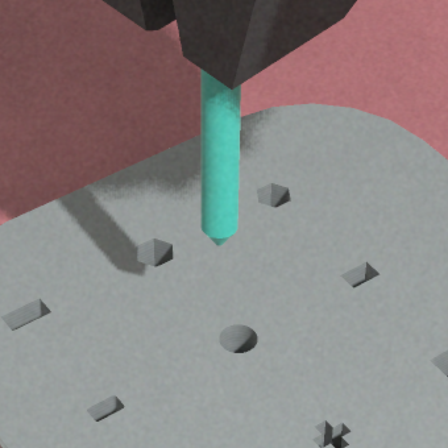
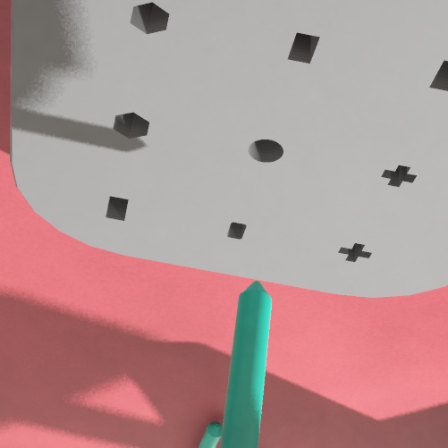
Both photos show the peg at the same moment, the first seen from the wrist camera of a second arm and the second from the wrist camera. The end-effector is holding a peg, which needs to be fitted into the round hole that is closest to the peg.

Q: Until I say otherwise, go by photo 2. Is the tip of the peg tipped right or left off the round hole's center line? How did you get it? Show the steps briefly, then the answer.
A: Tip at [257, 283]
20 mm back along its center line: [241, 428]
If it were straight, that would be at [246, 432]
The difference has a component of 5.8 px left
At about 8.89 px/mm, that's 5.8 / 8.89 = 0.7 mm
Its tail end leans asin(0.7 / 20) = 2° that way, so its tip points right
Final answer: right
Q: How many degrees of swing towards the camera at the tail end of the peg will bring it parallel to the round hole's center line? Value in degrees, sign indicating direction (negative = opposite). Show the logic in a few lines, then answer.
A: Tip at [257, 283]
20 mm back along its center line: [241, 428]
If it were straight, that would be at [246, 432]
The difference has a component of 2.9 px closer to the camera
At about 3.63 px/mm, that's 2.9 / 3.63 = 0.8 mm
Its tail end leans asin(0.8 / 20) = 2° that way, so its tip points farther from the camera
Final answer: -2
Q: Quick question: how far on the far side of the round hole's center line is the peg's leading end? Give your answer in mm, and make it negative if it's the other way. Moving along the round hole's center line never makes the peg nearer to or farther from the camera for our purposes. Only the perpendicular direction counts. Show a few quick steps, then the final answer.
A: Photo 2: tip at [257, 283], round hole at [265, 151]
Photo 1: tip at [219, 243], round hole at [238, 338]
Let g be the gap along the axis, d the offset away from photo 2's camera, and s the offset to the right in photo 2
s ≈ 0.1 mm
In photo 2 it looks 16.8 mm out along the axis: 0.76 g + 0.66 d = 16.8
In photo 1 it looks 10.9 mm out along the axis: 0.67 g - 0.54 d - 0.5 s = 10.9
Solving: g = 19.1 mm, d = 3.4 mm
Final answer: 3.4
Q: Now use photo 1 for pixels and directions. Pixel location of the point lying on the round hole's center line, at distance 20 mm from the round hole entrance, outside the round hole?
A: [240, 221]
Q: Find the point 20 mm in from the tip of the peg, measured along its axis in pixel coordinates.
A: [220, 98]
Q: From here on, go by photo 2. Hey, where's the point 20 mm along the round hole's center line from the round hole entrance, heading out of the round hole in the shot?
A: [257, 273]
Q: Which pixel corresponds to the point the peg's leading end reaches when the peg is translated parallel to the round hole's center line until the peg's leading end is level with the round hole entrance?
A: [265, 168]
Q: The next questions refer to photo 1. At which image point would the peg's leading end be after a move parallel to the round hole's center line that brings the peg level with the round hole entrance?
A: [218, 354]
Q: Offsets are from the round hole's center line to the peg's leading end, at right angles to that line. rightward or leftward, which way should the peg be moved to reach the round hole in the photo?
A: rightward
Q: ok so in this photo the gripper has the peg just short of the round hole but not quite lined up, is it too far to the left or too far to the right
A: too far to the left
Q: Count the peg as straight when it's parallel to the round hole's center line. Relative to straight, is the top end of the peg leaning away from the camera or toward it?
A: It leans 3 degrees away from the camera.
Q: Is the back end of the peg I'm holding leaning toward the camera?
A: No.
